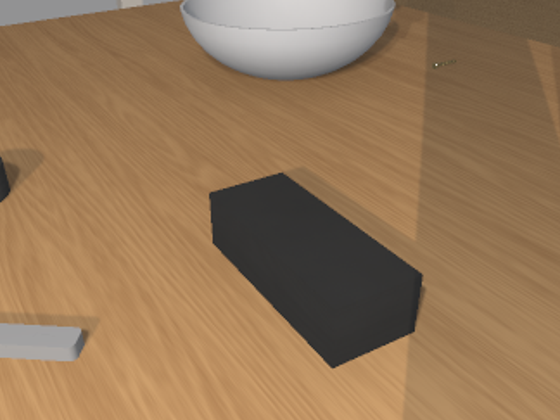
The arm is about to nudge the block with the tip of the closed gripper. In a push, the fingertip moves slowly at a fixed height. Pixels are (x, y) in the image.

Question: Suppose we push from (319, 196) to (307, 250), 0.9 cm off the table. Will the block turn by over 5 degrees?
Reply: Yes
